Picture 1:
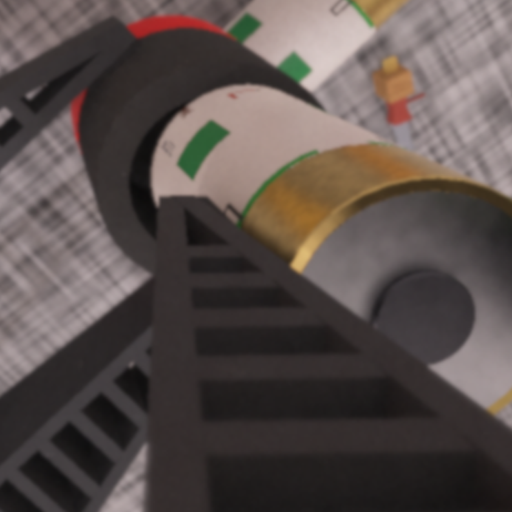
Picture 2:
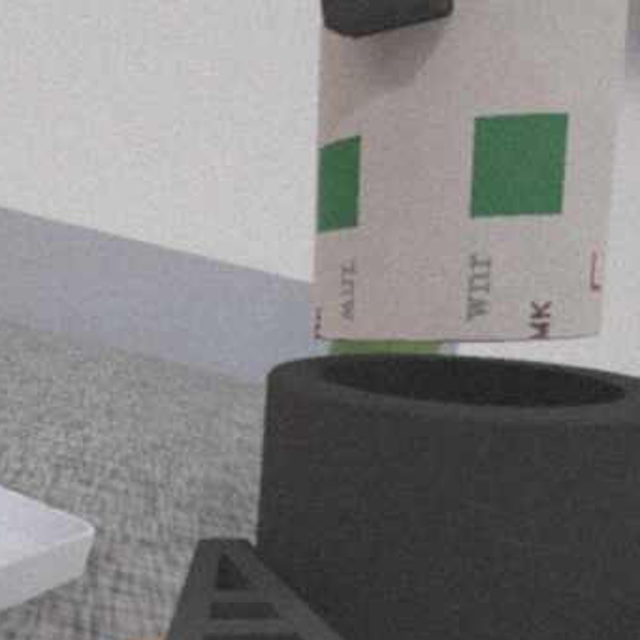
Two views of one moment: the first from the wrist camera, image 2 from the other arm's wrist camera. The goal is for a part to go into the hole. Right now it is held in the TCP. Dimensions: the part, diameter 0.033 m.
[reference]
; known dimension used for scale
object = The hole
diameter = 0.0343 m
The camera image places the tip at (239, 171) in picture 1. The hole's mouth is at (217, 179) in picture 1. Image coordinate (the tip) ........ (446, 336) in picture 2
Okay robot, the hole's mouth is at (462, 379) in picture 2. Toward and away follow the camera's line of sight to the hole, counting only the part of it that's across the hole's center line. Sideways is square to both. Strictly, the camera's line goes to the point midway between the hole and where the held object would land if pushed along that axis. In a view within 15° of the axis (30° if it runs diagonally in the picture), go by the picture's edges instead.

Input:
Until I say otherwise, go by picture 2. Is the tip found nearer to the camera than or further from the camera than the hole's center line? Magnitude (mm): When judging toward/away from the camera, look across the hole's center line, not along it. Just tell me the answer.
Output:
Further, 3.4 mm

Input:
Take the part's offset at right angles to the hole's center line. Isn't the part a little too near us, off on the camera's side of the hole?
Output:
No

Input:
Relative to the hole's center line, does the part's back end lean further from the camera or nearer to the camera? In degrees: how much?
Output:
Further, 4 degrees

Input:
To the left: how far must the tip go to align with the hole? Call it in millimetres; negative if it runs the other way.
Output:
-2.4

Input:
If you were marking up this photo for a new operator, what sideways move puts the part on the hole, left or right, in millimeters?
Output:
Right, 2.4 mm

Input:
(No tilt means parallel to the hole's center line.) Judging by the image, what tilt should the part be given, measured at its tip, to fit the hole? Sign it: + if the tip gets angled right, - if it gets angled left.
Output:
-4°

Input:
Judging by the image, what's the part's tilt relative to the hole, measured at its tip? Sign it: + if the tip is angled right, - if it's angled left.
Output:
4°
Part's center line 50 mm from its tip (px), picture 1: (372, 277)
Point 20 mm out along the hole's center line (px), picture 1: (248, 221)
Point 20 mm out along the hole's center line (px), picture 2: (483, 212)
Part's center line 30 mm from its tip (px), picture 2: (459, 89)
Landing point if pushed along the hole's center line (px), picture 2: (442, 373)
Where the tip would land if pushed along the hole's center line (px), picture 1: (232, 163)
